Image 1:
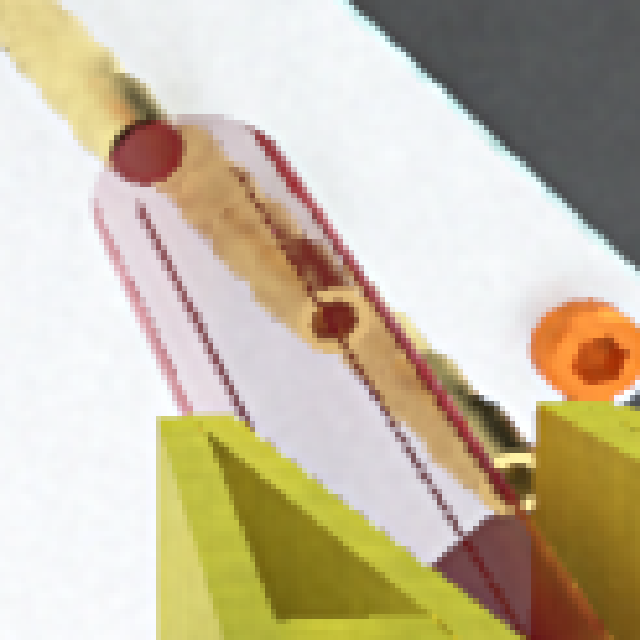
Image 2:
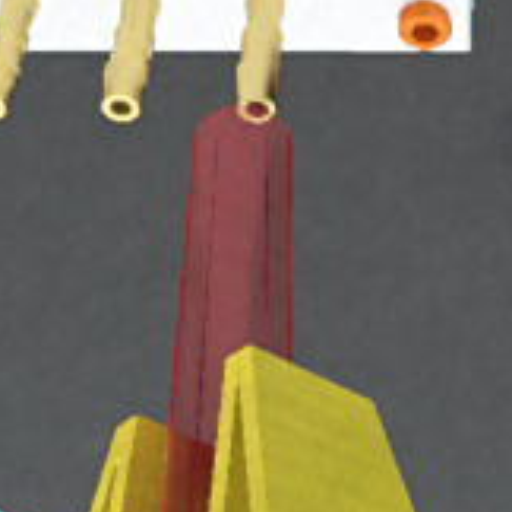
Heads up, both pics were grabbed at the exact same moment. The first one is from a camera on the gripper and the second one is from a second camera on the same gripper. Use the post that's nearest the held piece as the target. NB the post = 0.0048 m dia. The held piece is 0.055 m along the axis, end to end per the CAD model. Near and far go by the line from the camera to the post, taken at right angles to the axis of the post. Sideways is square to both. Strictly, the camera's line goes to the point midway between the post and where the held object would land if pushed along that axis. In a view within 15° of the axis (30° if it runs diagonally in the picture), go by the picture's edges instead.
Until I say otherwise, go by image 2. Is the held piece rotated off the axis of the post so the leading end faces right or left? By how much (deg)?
Left, 2 degrees
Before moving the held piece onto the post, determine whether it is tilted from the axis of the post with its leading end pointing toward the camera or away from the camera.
Away
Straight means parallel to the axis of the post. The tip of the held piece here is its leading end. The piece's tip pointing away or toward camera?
away
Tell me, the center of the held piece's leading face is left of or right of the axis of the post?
Left
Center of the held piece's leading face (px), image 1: (192, 199)
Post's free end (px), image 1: (147, 152)
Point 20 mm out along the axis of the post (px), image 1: (334, 356)
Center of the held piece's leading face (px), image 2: (242, 141)
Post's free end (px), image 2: (256, 109)
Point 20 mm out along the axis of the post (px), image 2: (241, 301)
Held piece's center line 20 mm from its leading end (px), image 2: (234, 324)
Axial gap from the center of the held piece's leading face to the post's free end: 3.8 mm
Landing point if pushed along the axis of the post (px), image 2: (245, 109)
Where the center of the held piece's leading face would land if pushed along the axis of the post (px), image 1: (162, 166)
